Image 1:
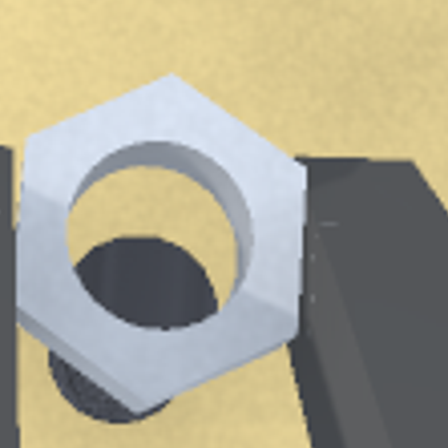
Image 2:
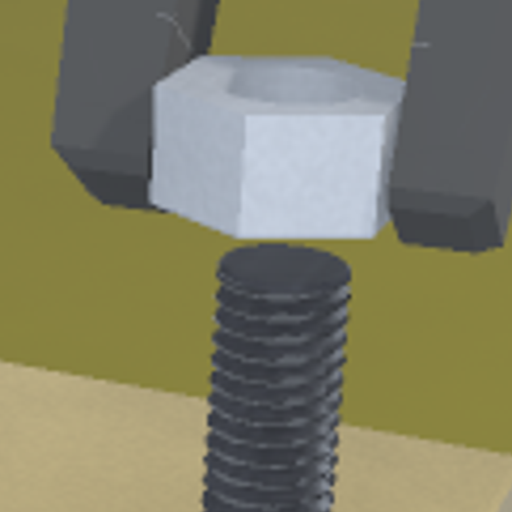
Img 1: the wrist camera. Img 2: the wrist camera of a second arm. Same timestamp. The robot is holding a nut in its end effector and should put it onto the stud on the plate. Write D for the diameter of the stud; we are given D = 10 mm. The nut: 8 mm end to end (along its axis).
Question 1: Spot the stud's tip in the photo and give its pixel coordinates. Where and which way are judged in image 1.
[141, 313]
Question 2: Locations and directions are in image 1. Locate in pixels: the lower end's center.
[148, 254]
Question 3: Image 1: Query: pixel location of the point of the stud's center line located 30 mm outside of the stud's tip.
[184, 245]
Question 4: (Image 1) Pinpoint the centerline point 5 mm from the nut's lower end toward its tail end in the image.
[155, 243]
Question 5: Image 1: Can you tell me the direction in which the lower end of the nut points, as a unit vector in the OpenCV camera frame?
[0.03, 0.35, 0.94]
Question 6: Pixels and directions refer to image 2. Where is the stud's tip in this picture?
[284, 263]
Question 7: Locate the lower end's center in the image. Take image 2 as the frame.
[279, 204]
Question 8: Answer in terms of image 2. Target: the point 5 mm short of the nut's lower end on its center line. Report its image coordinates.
[284, 134]
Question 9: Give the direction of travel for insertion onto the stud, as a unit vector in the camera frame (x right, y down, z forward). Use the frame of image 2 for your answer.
[-0.04, 0.93, 0.36]
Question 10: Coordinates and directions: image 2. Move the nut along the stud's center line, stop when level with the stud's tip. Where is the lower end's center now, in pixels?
[274, 275]
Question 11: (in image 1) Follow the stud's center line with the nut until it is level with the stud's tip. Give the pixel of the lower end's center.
[142, 266]
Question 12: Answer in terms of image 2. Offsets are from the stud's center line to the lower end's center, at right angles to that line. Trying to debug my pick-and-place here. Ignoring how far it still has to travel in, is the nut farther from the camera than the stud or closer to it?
Closer
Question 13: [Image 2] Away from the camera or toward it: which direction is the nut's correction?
Away from the camera.
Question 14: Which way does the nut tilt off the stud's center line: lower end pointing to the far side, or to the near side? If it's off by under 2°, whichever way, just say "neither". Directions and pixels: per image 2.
neither
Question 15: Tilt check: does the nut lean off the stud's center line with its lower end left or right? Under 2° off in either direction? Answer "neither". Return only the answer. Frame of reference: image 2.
neither
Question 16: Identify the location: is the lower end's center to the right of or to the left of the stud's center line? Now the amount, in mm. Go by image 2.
Left, 1 mm
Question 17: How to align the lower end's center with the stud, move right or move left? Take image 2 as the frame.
Right
